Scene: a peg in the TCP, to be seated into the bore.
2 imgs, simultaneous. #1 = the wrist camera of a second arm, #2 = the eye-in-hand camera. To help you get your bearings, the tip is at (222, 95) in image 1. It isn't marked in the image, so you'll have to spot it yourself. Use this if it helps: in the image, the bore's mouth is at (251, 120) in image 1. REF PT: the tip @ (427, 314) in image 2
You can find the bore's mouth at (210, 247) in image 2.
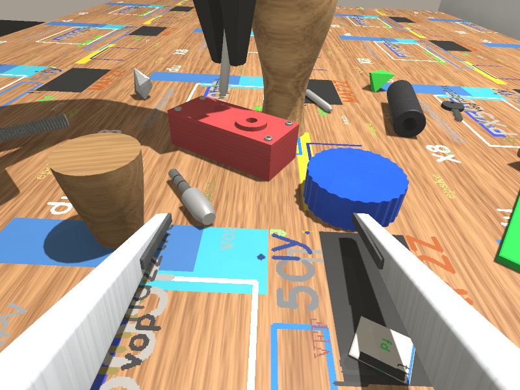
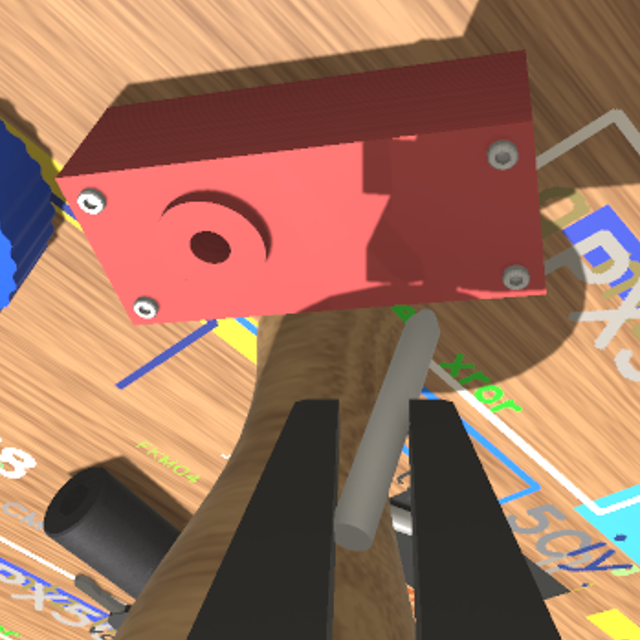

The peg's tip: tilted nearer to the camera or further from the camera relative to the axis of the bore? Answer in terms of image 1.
further
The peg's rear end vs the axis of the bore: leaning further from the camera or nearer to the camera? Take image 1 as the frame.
nearer
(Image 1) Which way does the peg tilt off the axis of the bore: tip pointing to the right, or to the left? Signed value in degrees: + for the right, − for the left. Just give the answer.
-7.1
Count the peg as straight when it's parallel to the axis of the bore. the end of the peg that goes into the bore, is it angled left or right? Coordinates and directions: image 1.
left
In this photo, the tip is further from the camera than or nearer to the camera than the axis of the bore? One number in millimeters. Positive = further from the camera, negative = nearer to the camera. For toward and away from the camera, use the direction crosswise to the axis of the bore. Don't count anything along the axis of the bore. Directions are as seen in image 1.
+39
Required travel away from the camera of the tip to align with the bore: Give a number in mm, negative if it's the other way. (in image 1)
-39
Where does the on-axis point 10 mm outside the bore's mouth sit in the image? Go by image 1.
(251, 106)
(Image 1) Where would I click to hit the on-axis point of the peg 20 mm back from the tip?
(225, 70)
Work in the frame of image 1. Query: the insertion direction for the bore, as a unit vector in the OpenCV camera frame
[-0.04, 0.80, 0.60]
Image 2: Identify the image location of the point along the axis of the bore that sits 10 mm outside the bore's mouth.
(195, 281)
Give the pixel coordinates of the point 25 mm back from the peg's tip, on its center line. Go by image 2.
(394, 410)
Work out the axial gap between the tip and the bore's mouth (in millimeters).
2
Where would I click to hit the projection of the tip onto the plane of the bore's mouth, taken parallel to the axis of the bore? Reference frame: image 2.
(428, 306)
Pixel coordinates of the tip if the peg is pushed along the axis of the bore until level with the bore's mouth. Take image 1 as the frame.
(222, 98)
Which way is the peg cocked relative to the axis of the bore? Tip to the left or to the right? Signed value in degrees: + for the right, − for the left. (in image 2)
+10.3
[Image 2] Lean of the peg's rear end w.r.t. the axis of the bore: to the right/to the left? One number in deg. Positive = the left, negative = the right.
+10.3
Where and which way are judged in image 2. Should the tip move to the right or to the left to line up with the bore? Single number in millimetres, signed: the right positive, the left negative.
-44
